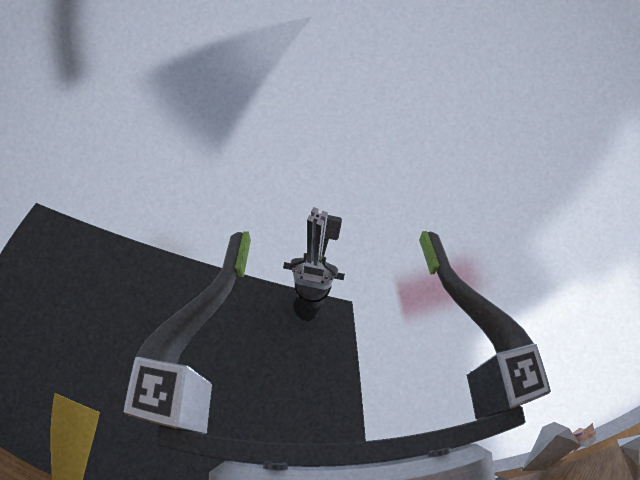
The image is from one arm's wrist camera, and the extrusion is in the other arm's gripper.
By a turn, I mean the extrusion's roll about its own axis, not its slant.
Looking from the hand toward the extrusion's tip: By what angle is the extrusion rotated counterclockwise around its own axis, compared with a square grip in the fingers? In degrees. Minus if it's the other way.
+12
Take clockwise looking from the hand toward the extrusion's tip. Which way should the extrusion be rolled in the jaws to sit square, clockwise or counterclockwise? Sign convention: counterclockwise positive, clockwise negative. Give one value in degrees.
-12
